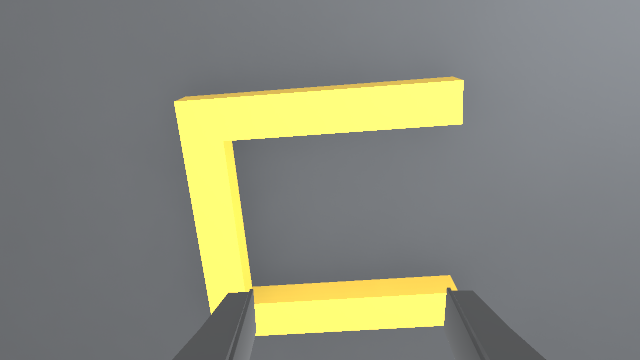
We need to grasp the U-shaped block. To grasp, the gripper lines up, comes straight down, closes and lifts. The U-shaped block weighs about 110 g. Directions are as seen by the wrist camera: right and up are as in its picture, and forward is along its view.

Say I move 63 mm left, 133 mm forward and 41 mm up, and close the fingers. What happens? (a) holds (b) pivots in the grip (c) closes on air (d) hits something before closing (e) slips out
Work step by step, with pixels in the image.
Open fingertips: [168, 152] and [246, 151]
Their height above the table: 7 mm
Way in: clear.
The fingers overlap it by 10 mm from their tips.
Width at the pads: 20 mm
Once gripped, the pads press on it head-on.
Weight: about 110 g
Center of mass: [299, 216], 57 mm horizontally from the middle of where it's gripped
The pads can hold that.
Answer: a

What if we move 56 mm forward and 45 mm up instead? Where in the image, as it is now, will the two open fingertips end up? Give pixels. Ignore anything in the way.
[279, 126] and [397, 124]
